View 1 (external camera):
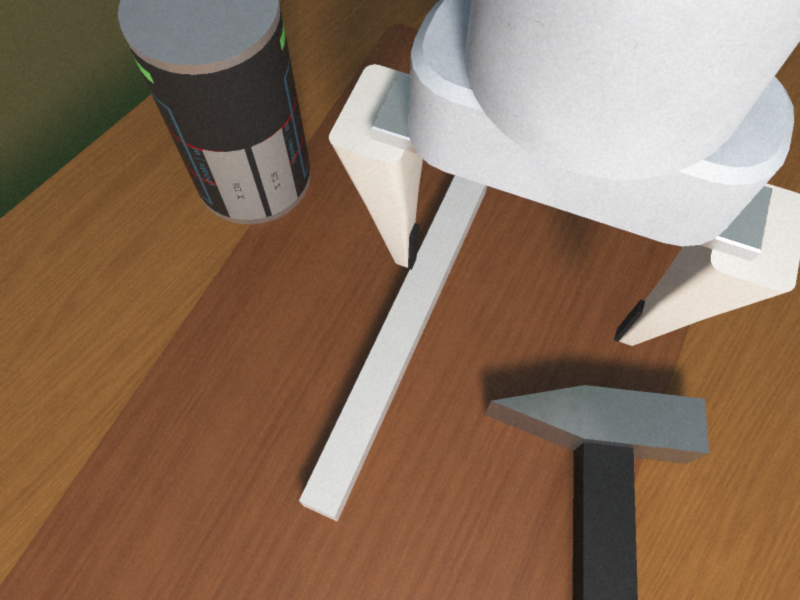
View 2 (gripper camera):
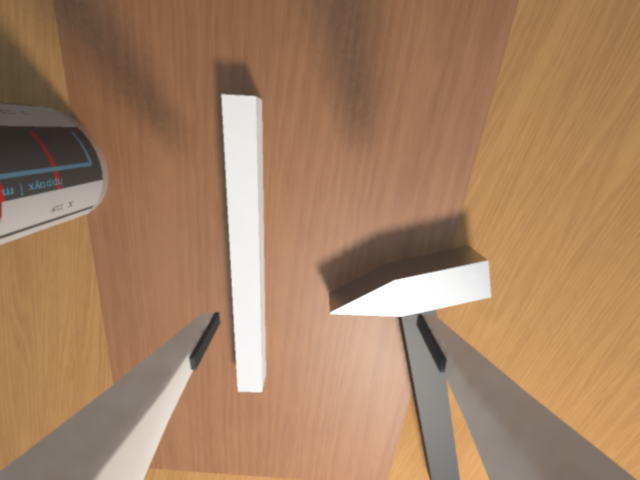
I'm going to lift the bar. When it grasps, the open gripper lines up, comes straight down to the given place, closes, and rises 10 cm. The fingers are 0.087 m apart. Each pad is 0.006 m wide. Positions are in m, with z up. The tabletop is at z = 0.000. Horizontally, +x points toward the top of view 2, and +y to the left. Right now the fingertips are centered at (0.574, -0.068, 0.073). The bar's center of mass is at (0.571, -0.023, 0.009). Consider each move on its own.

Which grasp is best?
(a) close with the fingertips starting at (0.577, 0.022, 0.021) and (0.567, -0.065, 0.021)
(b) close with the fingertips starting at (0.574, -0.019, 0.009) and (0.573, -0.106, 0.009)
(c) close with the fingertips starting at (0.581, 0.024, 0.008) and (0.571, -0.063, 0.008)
(c)
